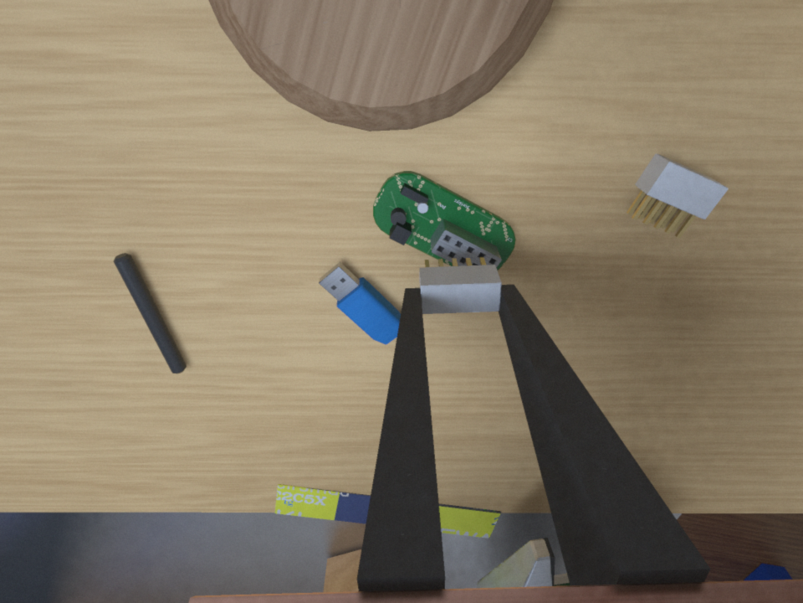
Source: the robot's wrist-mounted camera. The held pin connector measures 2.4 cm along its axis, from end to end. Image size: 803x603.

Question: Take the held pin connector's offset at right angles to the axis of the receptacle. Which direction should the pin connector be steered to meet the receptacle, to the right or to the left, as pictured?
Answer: It should be steered to the right.

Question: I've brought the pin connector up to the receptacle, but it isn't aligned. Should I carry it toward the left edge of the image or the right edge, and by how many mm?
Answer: The right edge, 6 mm

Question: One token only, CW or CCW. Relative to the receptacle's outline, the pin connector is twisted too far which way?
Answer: CCW

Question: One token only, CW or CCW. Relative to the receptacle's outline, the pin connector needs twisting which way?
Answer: CW
